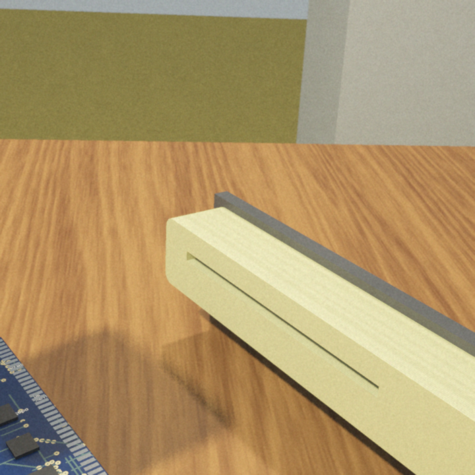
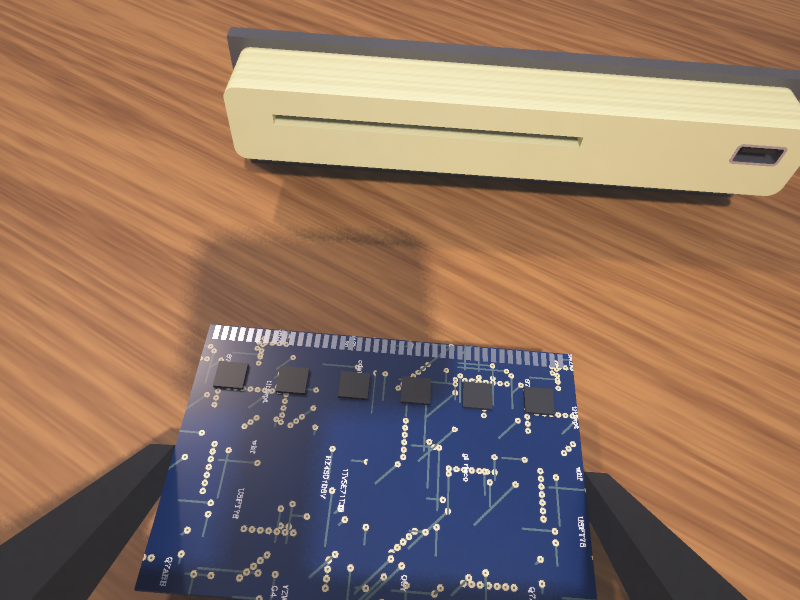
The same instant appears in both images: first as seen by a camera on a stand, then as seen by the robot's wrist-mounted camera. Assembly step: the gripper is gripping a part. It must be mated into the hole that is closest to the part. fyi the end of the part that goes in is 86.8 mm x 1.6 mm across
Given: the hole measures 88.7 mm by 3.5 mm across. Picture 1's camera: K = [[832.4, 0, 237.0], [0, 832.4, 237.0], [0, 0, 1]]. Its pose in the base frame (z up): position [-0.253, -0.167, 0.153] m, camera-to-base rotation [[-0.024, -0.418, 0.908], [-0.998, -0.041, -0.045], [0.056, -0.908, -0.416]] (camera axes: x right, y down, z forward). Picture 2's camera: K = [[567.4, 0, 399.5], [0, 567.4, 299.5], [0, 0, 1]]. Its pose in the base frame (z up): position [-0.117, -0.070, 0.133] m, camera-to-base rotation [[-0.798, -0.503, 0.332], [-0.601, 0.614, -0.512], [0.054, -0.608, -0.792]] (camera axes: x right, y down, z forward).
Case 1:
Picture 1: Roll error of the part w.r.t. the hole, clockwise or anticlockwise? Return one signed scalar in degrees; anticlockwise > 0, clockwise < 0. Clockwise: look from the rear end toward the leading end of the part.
0
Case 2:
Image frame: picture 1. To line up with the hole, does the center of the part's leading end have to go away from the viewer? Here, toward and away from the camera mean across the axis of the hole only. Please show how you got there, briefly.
Picture 1: leading end at (61, 415), hole at (269, 314)
Picture 2: leading end at (391, 340), hole at (428, 131)
Let g be the gap along the axis, d the offset away from picture 1's camera, and s the offset downward in picture 1
s ≈ 8.1 mm
In picture 1 it looks 59.7 mm out along the axis: 0.83 g + 0.56 d - 0.01 s = 59.7
In picture 2 it looks -7.6 mm across the axis (right is positive): -0.83 d + 0.56 s = -7.6
Solving: g = 62.2 mm, d = 14.6 mm
Answer: No
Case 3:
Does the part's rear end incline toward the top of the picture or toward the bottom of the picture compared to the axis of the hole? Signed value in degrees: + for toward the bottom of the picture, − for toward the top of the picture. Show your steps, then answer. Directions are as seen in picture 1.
Leading end at (61, 415)
10 mm back along its center line: (25, 430)
If it were straight, that would be at (24, 428)
The difference has a component of 2.3 px toward the bottom of the picture
At about 3.97 px/mm, that's 2.3 / 3.97 = 0.6 mm
Its rear end leans asin(0.6 / 10) = 3° that way, so its leading end points toward the top of the picture
Answer: 3
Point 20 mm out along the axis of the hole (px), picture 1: (212, 333)
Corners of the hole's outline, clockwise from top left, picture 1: (187, 251), (377, 385), (376, 397), (187, 261)
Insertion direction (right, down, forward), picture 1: [0.81, -0.20, 0.55]
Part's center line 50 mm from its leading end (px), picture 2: (371, 567)
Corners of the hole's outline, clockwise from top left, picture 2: (273, 114), (582, 137), (578, 147), (275, 125)
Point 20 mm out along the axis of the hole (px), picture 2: (426, 177)
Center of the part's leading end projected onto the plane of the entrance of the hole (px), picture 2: (402, 171)
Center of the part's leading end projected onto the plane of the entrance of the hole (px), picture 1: (252, 349)
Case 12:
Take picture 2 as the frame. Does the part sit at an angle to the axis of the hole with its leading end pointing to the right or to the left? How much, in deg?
Right, 1°
